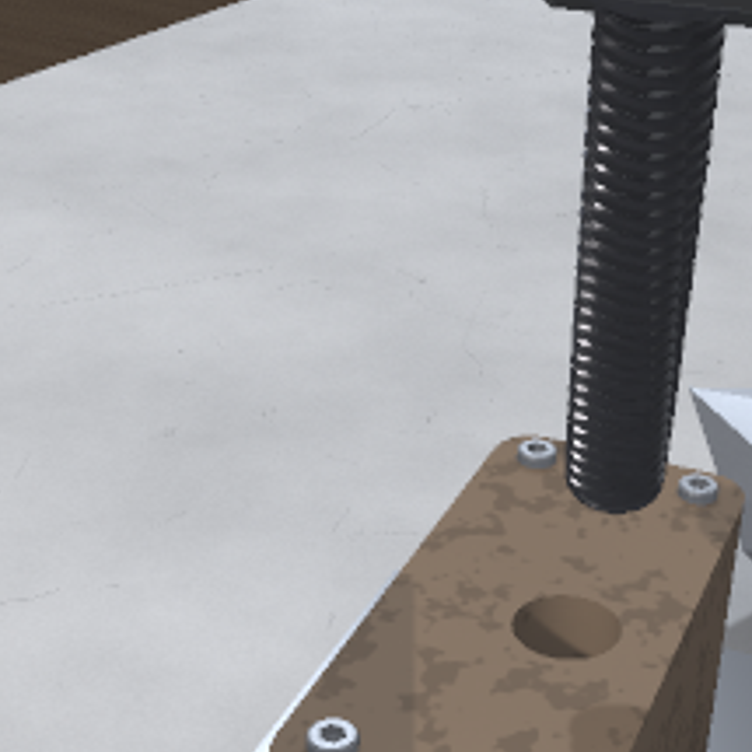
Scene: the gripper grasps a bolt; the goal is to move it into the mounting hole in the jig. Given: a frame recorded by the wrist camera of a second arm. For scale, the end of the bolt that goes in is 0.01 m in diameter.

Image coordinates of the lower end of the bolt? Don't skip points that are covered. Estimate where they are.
(614, 477)
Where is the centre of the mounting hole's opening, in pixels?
(566, 626)
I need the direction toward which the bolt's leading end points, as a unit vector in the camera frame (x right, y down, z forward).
[-0.04, 0.61, 0.79]
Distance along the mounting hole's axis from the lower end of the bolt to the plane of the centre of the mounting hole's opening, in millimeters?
17.0 mm
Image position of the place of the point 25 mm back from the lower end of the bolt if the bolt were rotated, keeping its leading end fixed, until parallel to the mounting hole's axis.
(637, 233)
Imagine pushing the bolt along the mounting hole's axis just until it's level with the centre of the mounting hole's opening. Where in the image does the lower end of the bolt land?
(600, 620)
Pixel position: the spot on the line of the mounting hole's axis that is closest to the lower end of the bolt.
(578, 483)
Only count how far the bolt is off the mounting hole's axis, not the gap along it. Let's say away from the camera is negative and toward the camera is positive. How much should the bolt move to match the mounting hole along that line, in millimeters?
+1.7 mm
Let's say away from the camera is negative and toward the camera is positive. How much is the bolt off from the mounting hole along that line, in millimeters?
-1.7 mm
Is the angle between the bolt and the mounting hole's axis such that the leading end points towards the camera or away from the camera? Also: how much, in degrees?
19° away
